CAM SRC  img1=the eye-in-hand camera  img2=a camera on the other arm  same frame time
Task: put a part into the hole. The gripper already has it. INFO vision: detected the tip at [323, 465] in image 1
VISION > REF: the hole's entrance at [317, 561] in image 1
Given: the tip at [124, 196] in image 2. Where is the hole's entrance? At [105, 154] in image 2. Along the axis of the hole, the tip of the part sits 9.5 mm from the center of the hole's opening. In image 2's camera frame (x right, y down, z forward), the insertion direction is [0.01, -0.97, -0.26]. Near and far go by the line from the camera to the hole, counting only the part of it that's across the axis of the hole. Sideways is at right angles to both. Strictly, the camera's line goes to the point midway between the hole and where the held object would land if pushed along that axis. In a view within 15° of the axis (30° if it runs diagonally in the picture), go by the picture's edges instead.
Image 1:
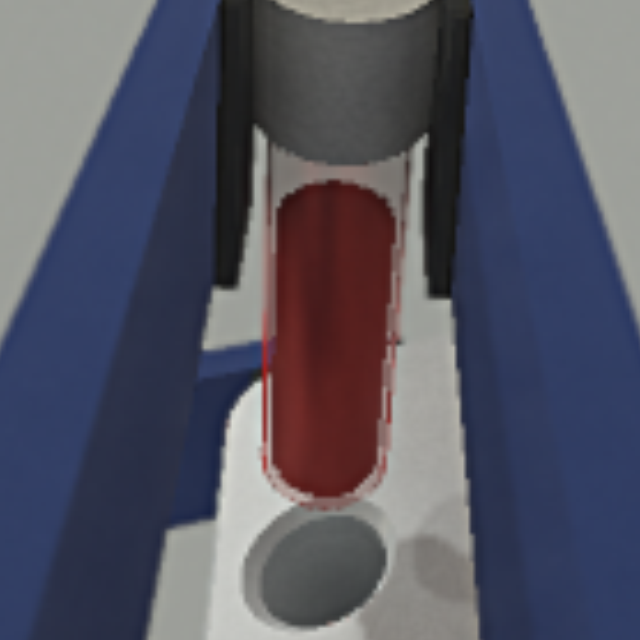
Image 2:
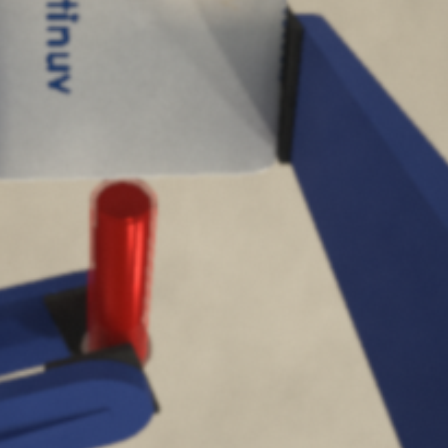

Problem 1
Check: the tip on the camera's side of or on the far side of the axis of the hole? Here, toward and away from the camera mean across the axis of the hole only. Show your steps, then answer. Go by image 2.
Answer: Image 2: tip at [124, 196], hole at [105, 154]
Image 1: tip at [323, 465], hole at [317, 561]
Let g be the gap along the axis, d the offset away from image 2's camera, and s the offset to the right in image 2
s ≈ 3.2 mm
In image 2 it looks 7.5 mm out along the axis: 0.94 g - 0.35 d = 7.5
In image 1 it looks 4.9 mm across the axis (right is positive): 0.94 d + 0.34 s = 4.9
Solving: g = 9.5 mm, d = 4.1 mm
Answer: Far side

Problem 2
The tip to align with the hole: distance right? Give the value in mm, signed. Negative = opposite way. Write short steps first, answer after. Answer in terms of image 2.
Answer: Tip at [124, 196], hole at [105, 154]
Gap along the axis ≈ 9.5 mm
Pushed straight in, it lands at [124, 146]
Its miss has a component of 18.6 px right
Scale that way ≈ 5.79 px/mm
Offset = 18.6 / 5.79 = 3.2 mm
Answer: -3.2

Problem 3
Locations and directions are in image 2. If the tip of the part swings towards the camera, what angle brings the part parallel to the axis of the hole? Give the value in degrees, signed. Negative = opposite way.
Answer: -21
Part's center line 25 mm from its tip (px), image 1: [333, 276]
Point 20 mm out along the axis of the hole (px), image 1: [246, 431]
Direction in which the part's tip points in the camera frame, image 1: [-0.05, 0.78, 0.62]
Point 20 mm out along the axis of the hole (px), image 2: [105, 260]
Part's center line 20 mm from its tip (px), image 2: [120, 271]
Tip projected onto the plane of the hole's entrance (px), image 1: [354, 525]

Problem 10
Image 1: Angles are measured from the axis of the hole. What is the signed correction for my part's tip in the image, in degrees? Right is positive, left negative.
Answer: 19°

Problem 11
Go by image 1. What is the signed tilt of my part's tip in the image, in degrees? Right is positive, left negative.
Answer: -19°
